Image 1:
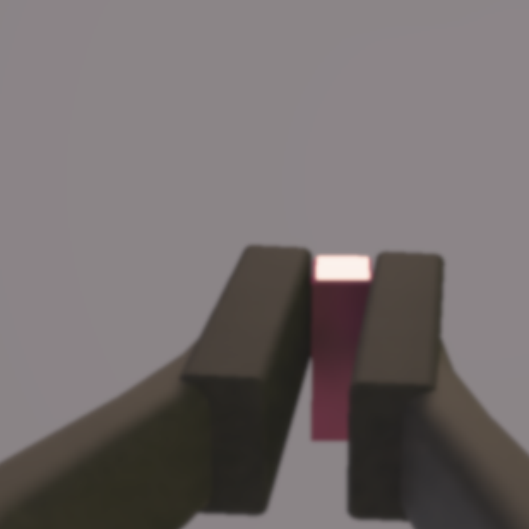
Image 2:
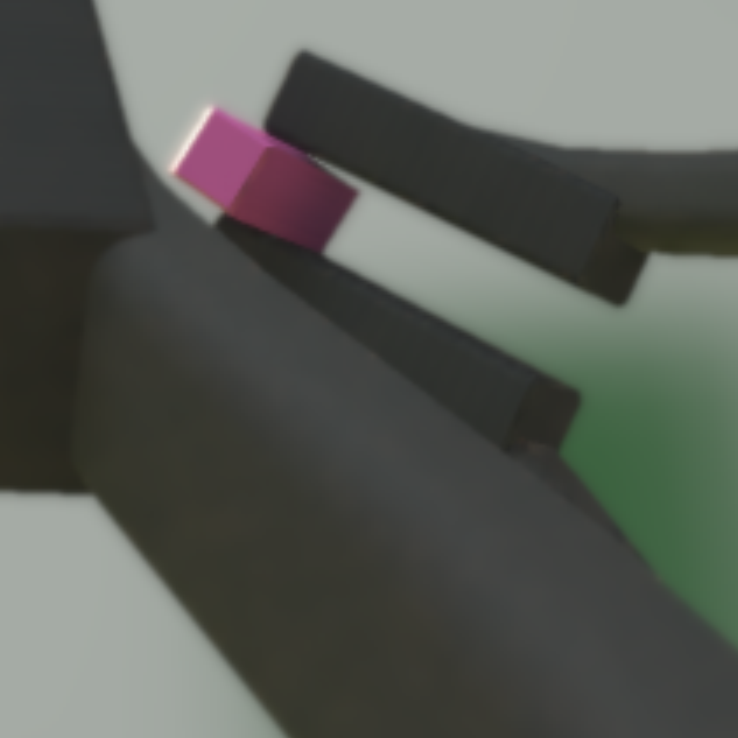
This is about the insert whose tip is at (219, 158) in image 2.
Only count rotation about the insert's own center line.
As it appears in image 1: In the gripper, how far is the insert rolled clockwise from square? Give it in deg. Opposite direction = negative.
-7
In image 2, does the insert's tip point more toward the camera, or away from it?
toward
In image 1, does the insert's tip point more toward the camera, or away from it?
away
